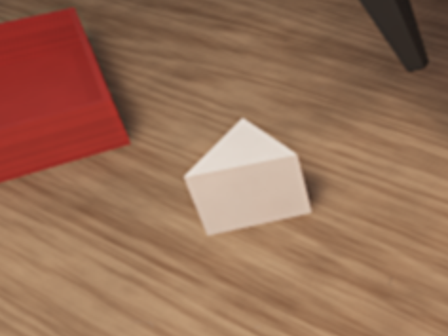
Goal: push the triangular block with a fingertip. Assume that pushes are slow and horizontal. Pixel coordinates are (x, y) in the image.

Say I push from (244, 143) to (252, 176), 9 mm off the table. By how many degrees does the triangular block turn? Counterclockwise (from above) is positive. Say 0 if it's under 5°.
-16
